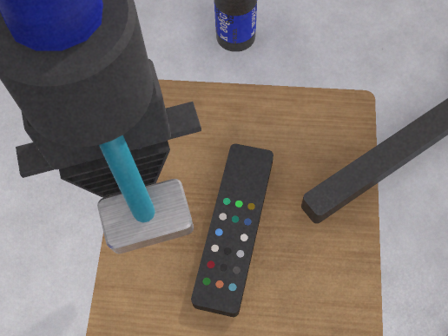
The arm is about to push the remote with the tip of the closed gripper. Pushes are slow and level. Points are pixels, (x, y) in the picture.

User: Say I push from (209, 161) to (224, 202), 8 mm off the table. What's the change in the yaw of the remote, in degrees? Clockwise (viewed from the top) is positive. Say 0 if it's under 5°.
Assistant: 10
